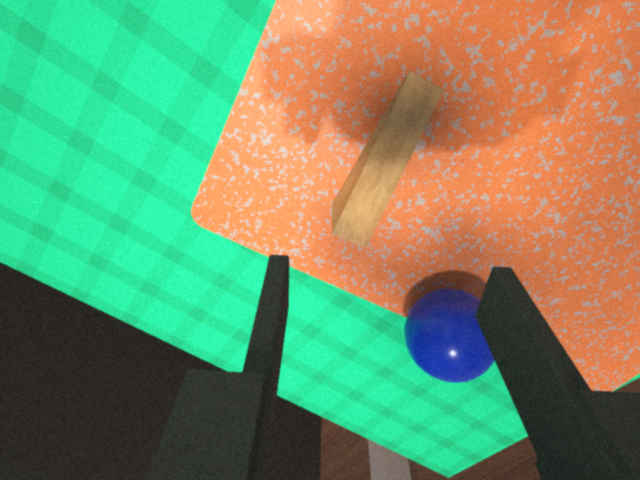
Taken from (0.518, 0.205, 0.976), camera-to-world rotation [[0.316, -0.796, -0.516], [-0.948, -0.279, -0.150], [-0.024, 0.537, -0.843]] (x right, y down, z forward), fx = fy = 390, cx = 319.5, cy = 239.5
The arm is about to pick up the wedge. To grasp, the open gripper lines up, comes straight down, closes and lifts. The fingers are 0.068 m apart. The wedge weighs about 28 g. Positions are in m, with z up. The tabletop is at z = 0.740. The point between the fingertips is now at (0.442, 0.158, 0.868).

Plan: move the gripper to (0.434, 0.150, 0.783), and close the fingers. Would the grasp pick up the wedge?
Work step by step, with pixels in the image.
Open fingertips: (313, 197) and (436, 204)
Their height above the table: 0.043 m
Way in: clear.
Between the pads: nothing. They close 0.008 m short of it.
Answer: No
